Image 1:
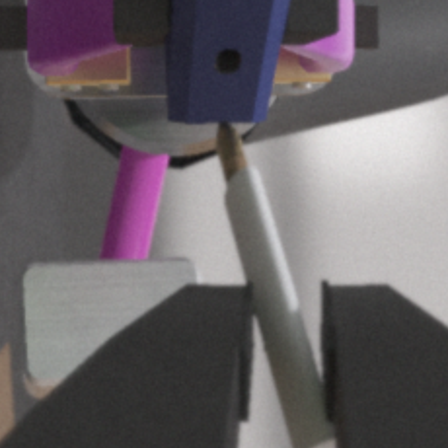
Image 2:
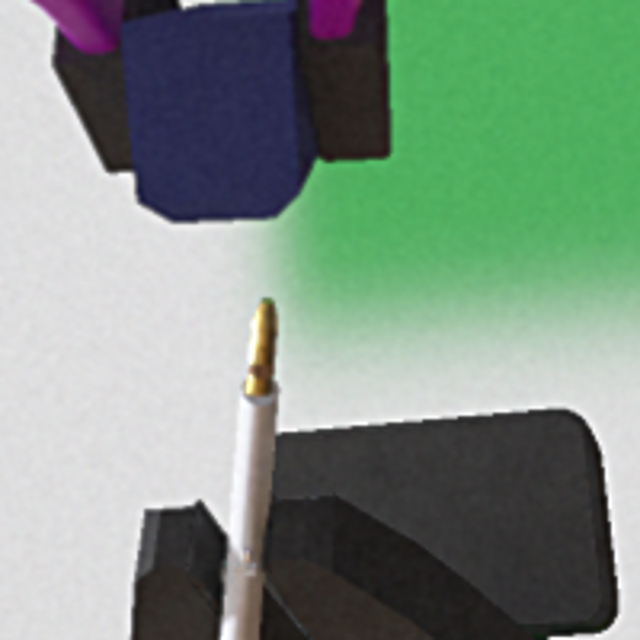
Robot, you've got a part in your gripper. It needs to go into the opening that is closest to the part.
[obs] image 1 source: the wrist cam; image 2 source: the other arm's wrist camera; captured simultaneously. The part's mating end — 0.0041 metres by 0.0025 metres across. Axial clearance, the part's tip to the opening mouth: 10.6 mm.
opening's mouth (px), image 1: (228, 61)
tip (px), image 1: (222, 125)
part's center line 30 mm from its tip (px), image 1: (292, 367)
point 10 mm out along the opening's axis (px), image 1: (234, 126)
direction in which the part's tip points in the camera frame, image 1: [-0.26, -0.84, 0.48]
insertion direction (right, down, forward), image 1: [-0.11, -0.86, 0.50]
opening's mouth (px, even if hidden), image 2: (242, 194)
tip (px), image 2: (267, 300)
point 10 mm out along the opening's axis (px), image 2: (250, 297)
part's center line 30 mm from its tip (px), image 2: (244, 587)
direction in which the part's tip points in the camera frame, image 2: [0.08, -0.98, -0.21]
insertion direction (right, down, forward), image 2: [-0.07, -0.98, -0.18]
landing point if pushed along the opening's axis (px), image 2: (259, 191)
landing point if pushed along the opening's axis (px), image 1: (216, 56)
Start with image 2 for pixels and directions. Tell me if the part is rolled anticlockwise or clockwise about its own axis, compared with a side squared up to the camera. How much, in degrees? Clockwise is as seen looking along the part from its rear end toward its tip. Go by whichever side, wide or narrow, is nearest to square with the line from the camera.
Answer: Can't tell exactly from this view: probably between 23 deg clockwise and 12 deg anticlockwise. I'd look again from closer, or from another side.
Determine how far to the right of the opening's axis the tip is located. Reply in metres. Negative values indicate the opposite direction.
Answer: 0.0016
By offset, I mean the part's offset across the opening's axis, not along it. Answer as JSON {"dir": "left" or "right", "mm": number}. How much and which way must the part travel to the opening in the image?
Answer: {"dir": "left", "mm": 1.6}
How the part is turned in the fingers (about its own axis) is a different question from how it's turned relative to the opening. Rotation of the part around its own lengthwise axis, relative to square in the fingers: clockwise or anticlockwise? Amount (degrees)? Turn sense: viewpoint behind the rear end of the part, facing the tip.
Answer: clockwise, 12 deg
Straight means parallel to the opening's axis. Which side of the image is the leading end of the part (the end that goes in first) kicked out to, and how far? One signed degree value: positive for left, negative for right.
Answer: -9°
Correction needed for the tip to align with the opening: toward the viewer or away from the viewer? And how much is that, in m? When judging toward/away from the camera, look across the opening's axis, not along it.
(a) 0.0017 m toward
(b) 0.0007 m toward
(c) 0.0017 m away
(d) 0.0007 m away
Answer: b
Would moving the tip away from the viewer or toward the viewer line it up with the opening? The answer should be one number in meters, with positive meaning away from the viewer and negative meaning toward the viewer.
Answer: -0.0007
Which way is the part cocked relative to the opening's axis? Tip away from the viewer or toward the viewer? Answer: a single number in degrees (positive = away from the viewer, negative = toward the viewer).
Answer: -2
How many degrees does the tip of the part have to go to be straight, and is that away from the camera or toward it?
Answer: 2°, away from the camera
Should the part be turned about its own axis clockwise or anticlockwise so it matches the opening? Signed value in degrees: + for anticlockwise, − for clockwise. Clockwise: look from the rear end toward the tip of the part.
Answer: 4
